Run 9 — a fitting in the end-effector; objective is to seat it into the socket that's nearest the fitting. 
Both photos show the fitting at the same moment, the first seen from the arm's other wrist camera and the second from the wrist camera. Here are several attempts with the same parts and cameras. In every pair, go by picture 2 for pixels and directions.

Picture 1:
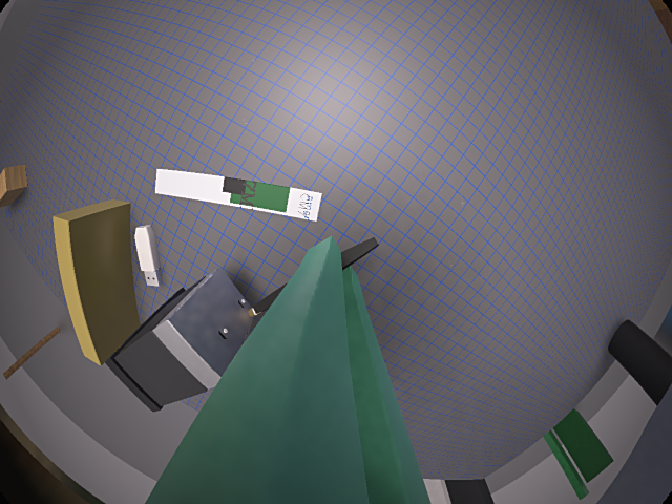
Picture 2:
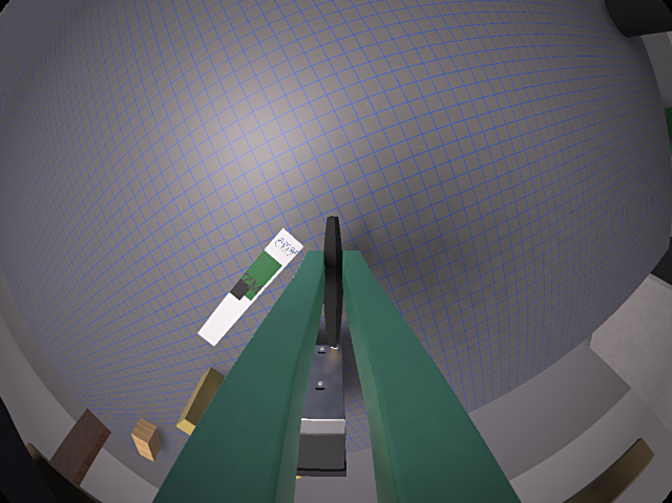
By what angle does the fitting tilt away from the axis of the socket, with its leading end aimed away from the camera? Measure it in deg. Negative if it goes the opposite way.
0
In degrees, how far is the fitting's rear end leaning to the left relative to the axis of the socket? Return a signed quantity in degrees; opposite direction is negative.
0
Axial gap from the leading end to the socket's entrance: 0.6 mm

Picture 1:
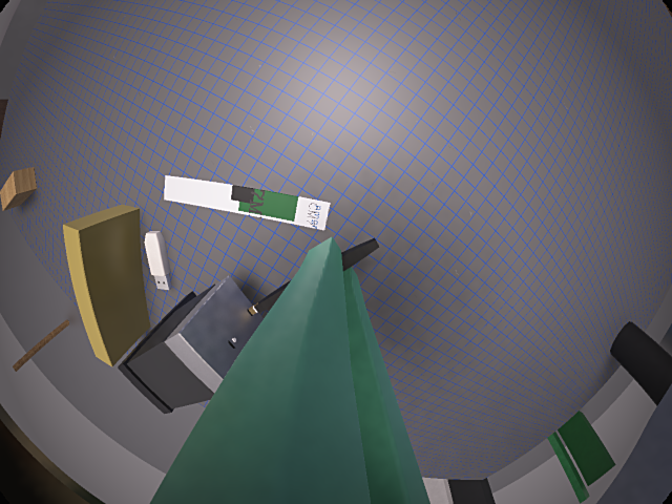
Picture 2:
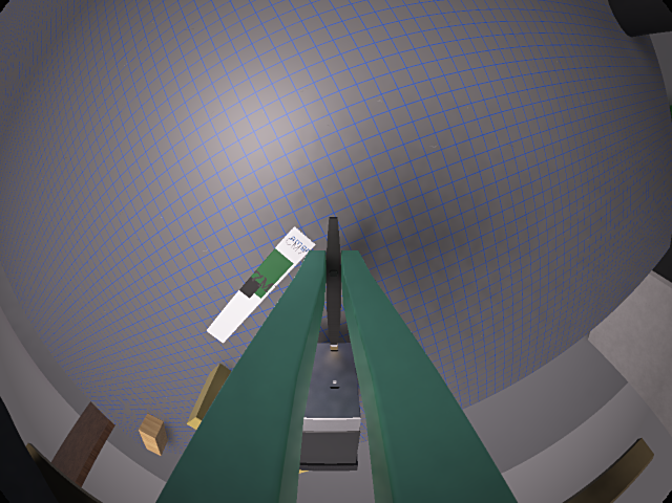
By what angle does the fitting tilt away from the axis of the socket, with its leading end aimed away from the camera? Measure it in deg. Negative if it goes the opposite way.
0
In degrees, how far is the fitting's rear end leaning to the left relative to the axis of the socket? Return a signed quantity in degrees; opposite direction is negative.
0
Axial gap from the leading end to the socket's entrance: 0.9 mm

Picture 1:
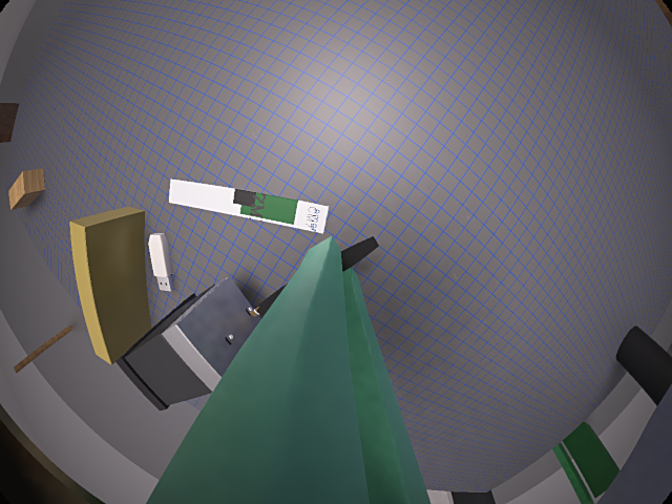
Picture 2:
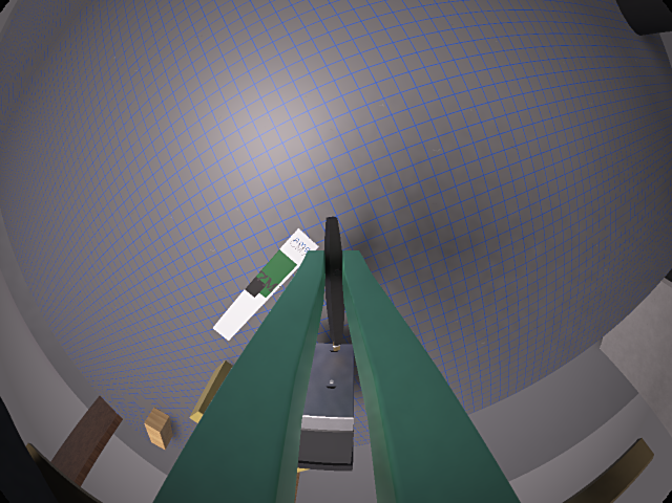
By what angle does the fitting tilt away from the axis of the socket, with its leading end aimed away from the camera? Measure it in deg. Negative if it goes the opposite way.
0
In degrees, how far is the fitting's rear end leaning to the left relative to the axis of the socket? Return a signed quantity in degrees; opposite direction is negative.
2
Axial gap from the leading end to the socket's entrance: 2.7 mm

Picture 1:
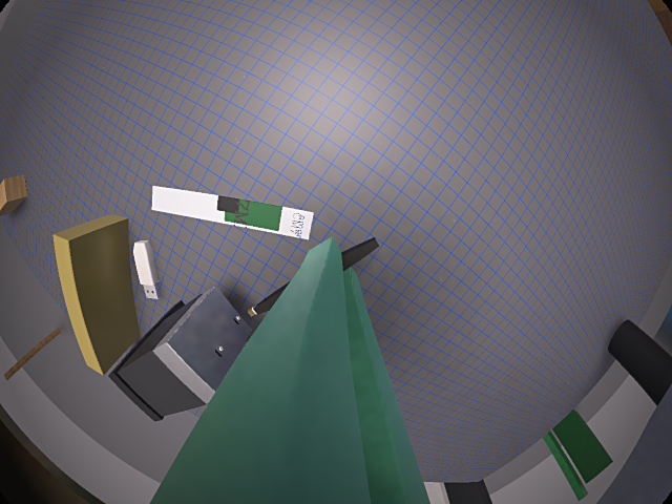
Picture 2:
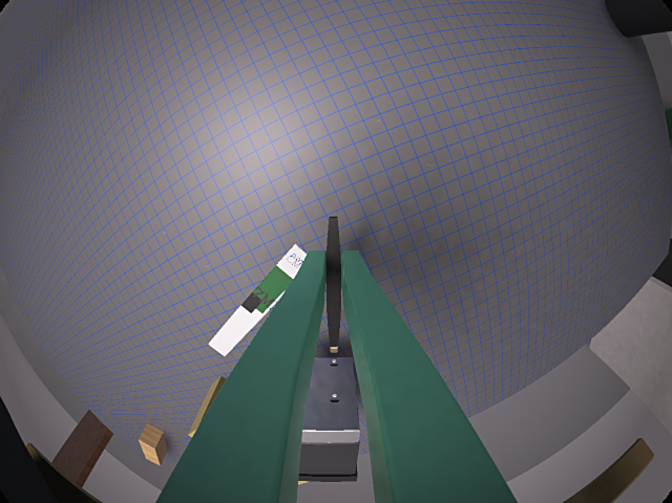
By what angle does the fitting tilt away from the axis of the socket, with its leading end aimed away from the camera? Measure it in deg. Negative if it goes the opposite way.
0
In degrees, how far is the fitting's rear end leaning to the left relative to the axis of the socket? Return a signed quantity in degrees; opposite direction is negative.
0
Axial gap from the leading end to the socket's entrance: 10.3 mm
